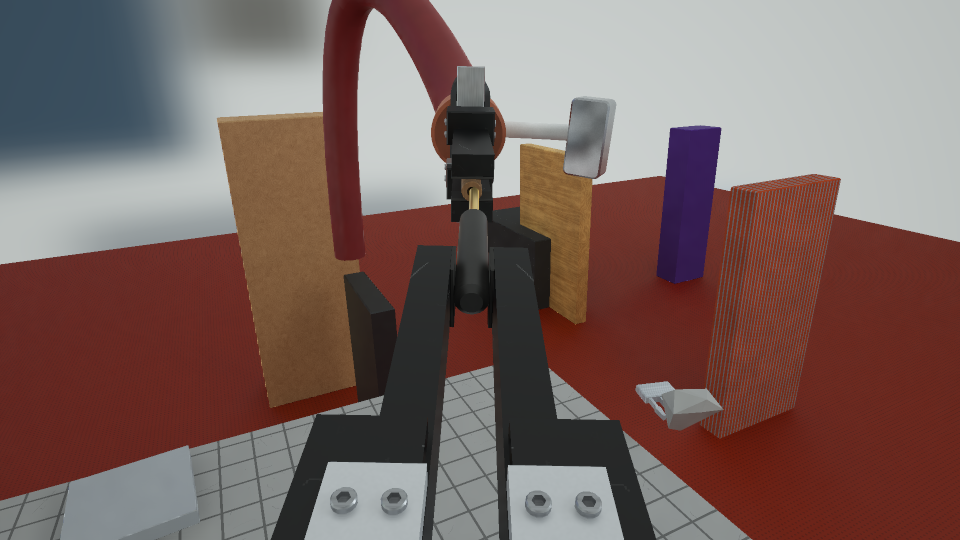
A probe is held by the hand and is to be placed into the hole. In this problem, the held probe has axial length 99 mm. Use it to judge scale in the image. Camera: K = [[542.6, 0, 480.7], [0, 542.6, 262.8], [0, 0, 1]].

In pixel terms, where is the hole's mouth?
(471, 191)

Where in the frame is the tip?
(474, 187)

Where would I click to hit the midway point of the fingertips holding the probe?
(472, 274)

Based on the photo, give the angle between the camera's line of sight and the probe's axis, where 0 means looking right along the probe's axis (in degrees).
20

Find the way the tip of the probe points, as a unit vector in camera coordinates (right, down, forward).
[0.00, -0.48, 0.88]

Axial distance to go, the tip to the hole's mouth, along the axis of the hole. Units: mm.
Unclear from nearly end-on: about 0 to 25 mm. A side view would help.

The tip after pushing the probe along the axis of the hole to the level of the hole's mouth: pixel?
(473, 176)

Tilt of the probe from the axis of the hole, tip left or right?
right

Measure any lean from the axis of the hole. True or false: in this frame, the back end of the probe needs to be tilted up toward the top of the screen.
True

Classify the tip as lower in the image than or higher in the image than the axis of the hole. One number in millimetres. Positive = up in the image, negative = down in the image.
+8
